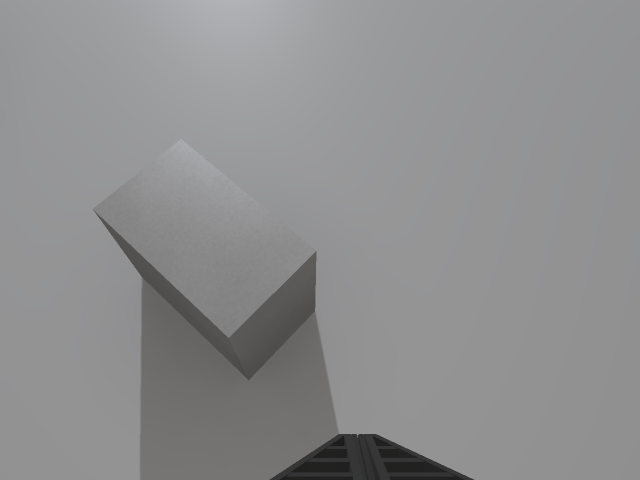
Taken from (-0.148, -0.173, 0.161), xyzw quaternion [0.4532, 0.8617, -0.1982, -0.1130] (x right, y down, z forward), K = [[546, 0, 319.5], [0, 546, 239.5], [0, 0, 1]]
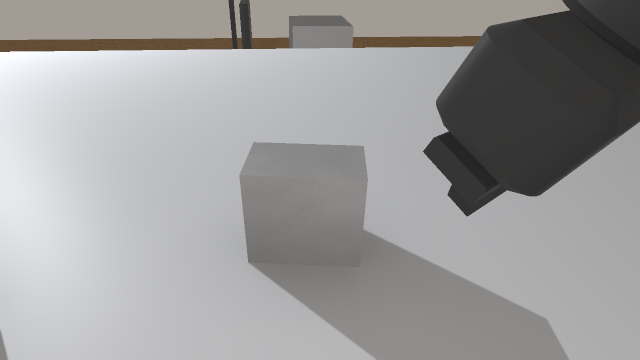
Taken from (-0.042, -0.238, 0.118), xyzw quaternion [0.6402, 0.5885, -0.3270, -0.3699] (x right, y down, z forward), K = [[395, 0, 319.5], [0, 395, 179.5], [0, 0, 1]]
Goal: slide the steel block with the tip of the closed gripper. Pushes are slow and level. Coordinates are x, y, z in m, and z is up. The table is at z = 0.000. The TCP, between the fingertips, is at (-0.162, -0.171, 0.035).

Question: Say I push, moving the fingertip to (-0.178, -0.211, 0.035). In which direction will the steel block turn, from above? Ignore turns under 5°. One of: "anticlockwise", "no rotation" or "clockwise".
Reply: no rotation
